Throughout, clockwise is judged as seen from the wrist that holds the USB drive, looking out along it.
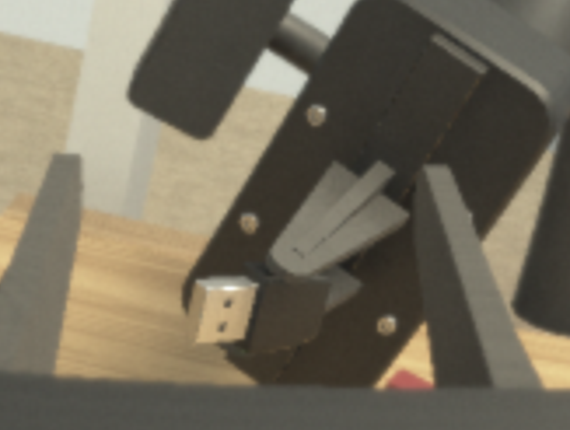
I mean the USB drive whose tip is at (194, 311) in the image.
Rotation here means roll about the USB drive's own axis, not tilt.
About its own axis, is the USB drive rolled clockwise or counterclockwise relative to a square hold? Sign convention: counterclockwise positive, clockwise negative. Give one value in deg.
-18.4
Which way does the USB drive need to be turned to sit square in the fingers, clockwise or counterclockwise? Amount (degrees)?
counterclockwise, 18.4°
